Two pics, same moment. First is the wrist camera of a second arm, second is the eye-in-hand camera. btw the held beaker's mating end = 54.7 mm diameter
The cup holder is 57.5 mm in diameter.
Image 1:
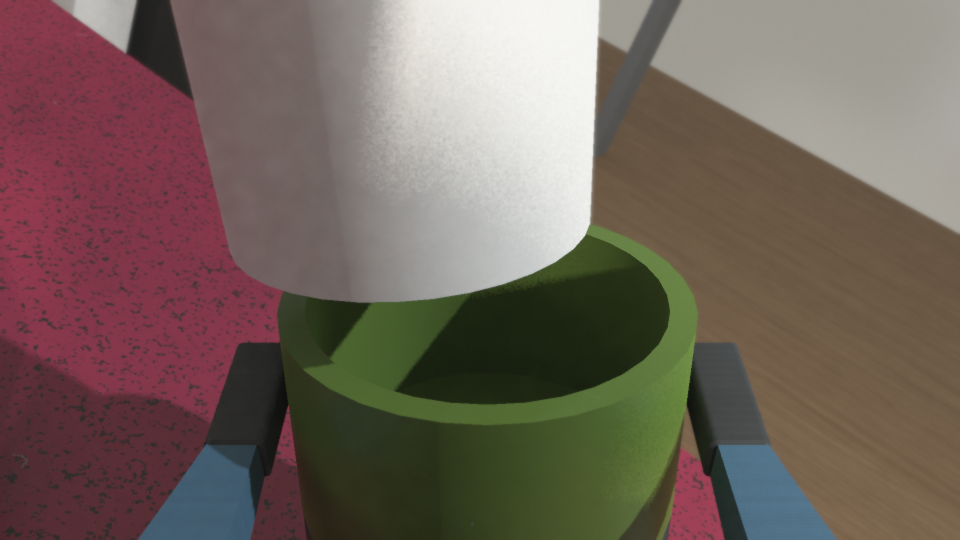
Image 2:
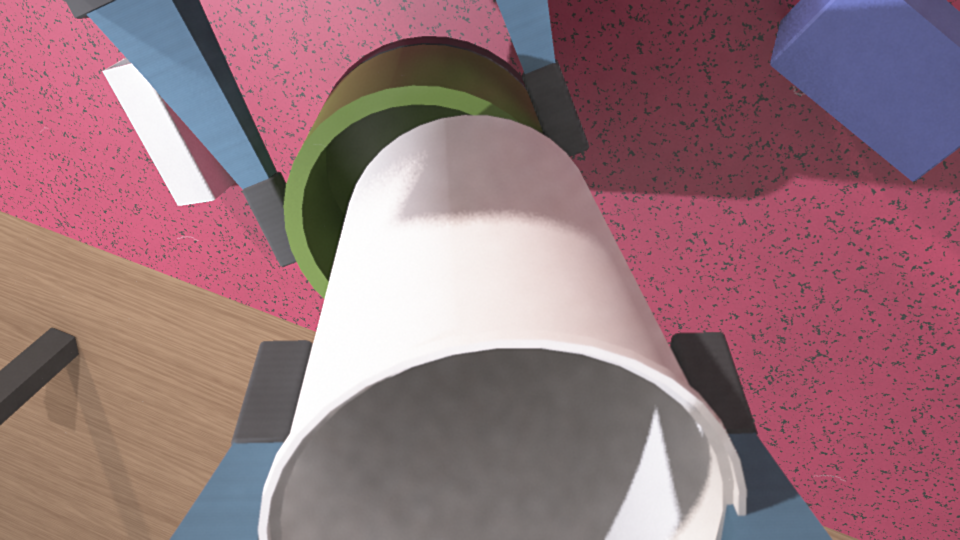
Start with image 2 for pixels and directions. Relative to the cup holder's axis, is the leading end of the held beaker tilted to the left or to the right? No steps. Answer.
Left
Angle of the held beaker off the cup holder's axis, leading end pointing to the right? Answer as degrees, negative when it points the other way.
-4
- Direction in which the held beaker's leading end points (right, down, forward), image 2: [-0.07, -0.49, 0.87]
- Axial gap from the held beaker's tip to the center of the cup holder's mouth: 12.7 mm
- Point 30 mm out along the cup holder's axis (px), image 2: x=415, y=285
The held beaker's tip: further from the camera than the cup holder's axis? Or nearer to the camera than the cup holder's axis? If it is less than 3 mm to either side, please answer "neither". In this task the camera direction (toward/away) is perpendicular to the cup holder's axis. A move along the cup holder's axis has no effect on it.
Nearer
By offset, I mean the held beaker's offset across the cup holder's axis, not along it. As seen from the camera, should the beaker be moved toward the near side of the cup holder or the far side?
far
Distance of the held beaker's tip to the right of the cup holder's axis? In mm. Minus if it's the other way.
10.9
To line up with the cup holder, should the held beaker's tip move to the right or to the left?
Left
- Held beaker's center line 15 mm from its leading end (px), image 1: x=402, y=124
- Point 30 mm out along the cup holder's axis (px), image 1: x=487, y=113
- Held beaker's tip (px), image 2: x=471, y=233
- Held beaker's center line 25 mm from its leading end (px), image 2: x=478, y=292
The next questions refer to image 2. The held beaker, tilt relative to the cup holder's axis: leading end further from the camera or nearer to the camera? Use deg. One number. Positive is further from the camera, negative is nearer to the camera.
-1
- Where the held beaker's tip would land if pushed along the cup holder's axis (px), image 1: x=415, y=291
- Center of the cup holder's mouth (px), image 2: x=424, y=222
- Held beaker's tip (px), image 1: x=411, y=219
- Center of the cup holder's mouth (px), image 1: x=487, y=294
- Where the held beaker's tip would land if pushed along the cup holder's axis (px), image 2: x=472, y=209
